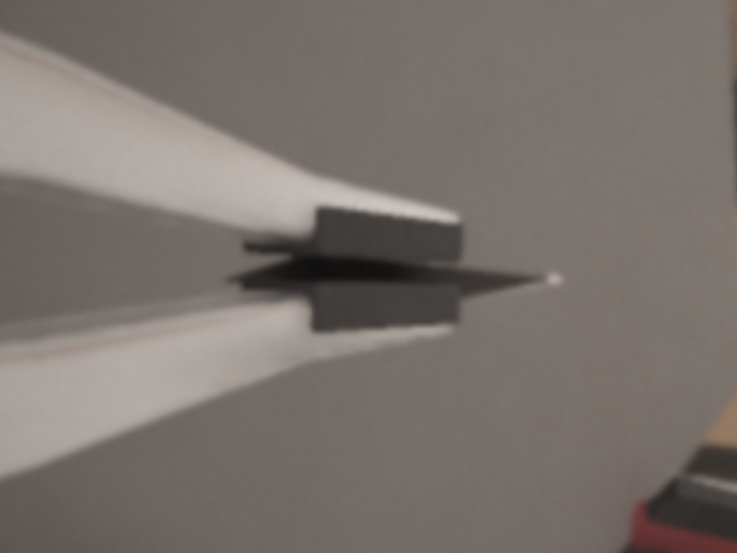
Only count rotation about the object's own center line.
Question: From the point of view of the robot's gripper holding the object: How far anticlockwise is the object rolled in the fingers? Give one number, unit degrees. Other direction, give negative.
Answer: 13

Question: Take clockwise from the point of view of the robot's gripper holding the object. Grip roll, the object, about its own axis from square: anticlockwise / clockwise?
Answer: Anticlockwise

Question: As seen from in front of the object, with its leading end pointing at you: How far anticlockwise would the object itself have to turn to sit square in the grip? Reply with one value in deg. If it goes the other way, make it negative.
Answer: 13

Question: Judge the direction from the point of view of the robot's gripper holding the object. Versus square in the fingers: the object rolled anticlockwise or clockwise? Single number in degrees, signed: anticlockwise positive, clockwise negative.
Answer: 13
